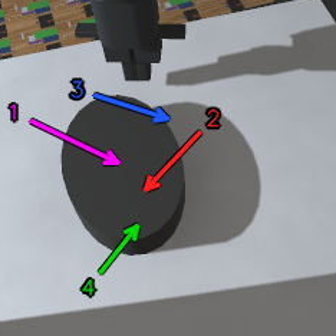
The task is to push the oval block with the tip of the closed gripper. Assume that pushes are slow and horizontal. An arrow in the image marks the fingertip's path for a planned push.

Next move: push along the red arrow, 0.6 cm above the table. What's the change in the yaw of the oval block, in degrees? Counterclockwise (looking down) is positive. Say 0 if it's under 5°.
-29
